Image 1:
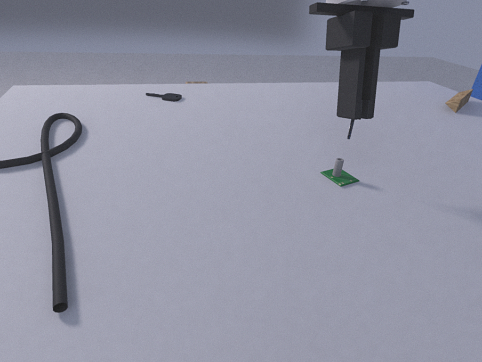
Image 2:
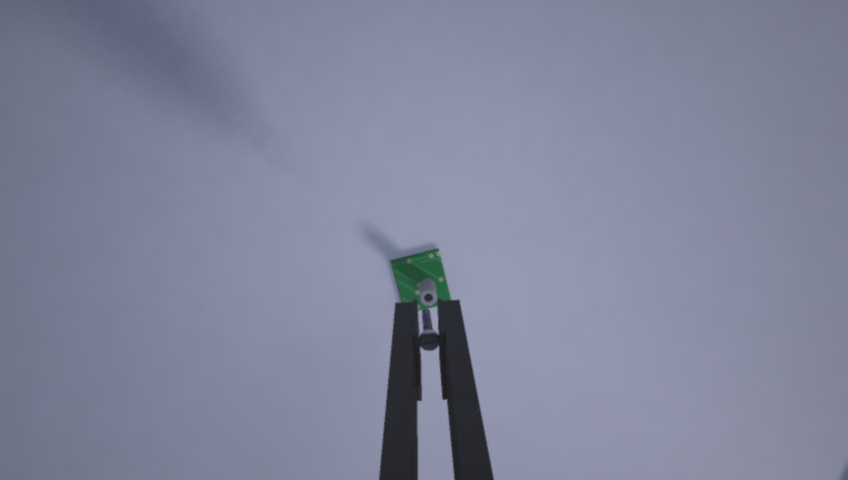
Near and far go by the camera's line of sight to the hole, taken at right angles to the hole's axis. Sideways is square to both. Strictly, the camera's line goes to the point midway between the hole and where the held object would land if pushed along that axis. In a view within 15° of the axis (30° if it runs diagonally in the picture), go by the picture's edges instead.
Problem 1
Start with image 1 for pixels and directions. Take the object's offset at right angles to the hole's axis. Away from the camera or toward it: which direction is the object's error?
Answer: Toward the camera.
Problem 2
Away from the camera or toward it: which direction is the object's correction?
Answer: Away from the camera.
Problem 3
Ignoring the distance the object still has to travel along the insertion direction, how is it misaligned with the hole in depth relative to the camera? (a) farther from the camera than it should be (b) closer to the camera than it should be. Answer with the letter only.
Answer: b
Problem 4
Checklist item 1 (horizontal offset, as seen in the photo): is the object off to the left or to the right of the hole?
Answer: Right
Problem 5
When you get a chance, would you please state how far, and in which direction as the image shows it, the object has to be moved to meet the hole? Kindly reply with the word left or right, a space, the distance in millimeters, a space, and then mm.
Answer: left 2.6 mm
